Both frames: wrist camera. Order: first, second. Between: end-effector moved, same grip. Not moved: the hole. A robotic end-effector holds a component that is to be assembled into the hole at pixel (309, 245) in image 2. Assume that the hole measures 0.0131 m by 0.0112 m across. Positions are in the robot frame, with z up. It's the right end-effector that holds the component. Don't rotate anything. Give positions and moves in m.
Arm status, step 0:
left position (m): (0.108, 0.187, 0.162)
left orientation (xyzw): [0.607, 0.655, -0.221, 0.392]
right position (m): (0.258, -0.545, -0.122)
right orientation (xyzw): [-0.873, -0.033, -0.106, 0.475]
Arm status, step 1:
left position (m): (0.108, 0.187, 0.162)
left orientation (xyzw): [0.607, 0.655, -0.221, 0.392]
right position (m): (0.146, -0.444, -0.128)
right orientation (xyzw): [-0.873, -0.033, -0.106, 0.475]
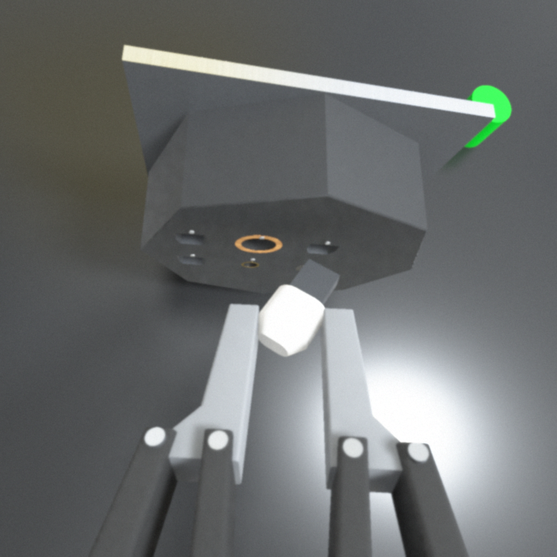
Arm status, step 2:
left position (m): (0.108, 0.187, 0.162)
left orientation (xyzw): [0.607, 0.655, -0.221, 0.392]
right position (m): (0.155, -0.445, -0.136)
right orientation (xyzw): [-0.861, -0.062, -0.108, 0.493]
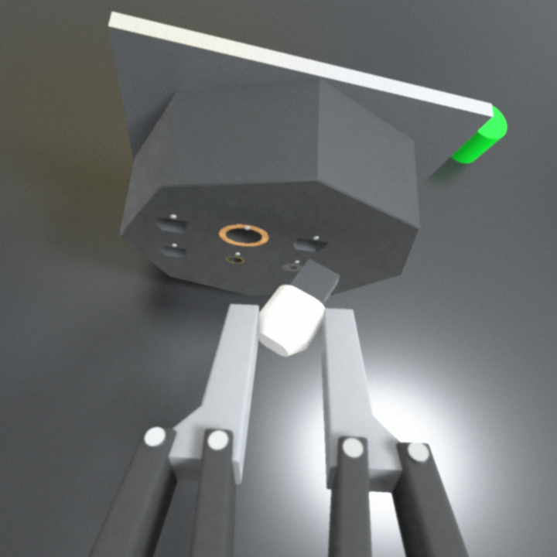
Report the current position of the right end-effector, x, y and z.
(0.155, -0.445, -0.136)

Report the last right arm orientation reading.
[-0.861, -0.062, -0.108, 0.493]

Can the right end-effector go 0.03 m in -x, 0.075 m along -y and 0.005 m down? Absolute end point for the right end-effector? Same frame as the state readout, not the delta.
(0.125, -0.520, -0.141)
